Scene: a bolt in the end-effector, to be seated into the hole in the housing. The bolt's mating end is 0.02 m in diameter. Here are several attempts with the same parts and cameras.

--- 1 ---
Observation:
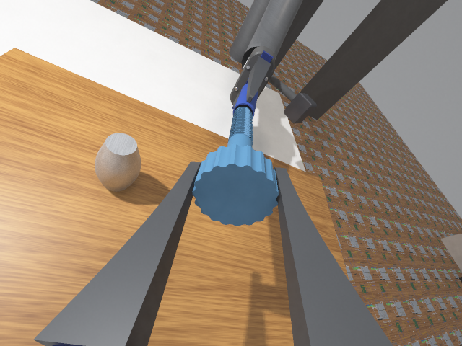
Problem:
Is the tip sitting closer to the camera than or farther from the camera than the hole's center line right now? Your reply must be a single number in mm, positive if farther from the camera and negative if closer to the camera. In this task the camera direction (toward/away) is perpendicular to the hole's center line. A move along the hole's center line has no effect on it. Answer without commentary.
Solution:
-0.2

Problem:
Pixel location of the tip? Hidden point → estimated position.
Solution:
(242, 115)

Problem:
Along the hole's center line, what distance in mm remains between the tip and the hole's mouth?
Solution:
Hard to tell at this size: probably 0 to 12 mm. A closer look would help.

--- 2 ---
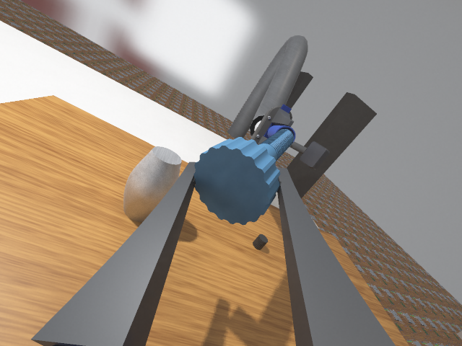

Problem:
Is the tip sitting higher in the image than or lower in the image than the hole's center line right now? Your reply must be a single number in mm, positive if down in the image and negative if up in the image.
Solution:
0.9

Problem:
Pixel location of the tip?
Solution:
(284, 138)

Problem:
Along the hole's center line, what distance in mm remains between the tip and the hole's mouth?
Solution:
Hard to tell from nearly end-on: probably 0 to 23 mm. A side view would help.

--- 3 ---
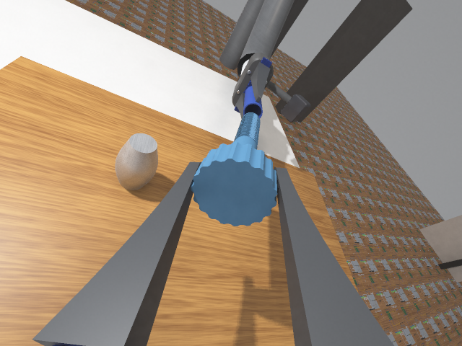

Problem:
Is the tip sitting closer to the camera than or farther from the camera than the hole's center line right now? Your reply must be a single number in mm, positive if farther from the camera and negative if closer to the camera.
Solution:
-2.3

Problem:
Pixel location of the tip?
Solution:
(250, 121)

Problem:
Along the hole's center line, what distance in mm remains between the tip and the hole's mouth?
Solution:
Hard to tell at this size: probably 13 to 39 mm. A closer look would help.

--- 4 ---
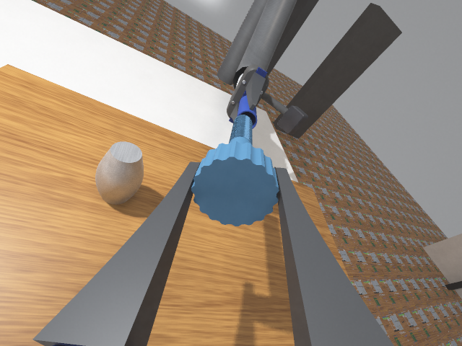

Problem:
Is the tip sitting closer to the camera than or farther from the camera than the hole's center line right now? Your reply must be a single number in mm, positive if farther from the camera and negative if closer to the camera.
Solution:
-0.2

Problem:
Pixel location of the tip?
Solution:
(242, 123)

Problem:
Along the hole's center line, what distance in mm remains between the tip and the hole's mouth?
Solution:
Hard to tell at this size: probably 0 to 17 mm. A closer look would help.

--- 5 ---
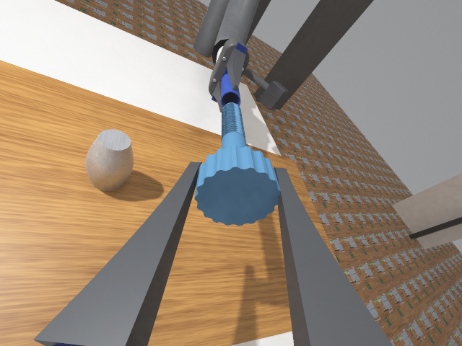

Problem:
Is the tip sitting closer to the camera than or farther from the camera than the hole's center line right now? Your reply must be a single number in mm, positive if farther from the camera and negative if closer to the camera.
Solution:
0.0

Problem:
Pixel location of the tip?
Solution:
(231, 111)

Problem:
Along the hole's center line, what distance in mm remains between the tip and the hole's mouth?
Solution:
Hard to tell at this size: probably 10 to 35 mm. A closer look would help.

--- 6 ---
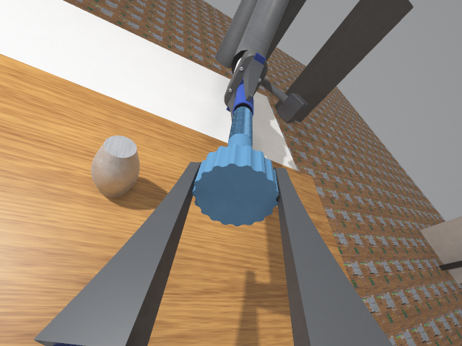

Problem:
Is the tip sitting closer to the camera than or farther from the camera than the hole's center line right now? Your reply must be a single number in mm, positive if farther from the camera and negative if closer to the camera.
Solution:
0.0

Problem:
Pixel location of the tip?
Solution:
(242, 115)

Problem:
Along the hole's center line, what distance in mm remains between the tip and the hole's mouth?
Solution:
Hard to tell at this size: probably 0 to 15 mm. A closer look would help.
